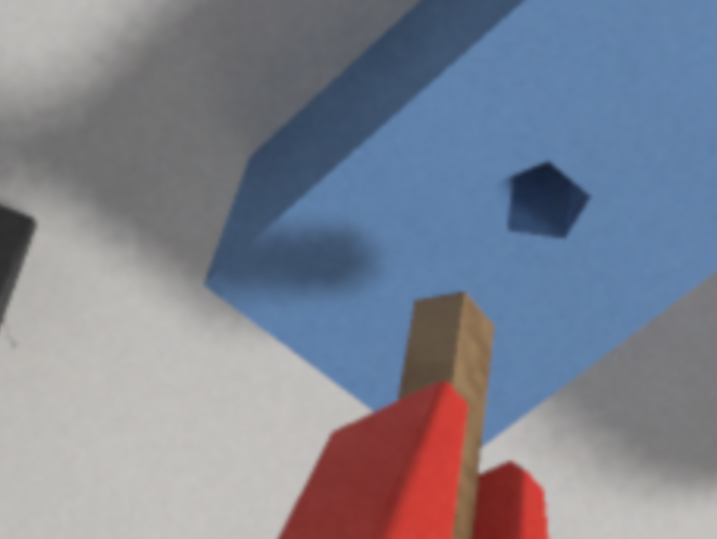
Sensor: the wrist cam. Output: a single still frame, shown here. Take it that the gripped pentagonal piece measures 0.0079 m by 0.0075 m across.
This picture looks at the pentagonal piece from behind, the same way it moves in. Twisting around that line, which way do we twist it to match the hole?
Counterclockwise.
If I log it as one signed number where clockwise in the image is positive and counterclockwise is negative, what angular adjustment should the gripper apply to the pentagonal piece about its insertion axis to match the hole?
-13°
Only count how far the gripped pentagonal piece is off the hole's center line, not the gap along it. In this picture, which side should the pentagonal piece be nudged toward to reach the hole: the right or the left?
It should be nudged toward the right.
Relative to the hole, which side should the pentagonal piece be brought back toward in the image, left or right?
Right
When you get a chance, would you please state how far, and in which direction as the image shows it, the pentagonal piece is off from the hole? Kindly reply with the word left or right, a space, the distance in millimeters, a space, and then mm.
left 7.1 mm
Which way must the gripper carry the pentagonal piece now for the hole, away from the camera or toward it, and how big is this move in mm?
Toward the camera, 8.1 mm.
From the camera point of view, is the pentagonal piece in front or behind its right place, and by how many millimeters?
Behind, 8.1 mm
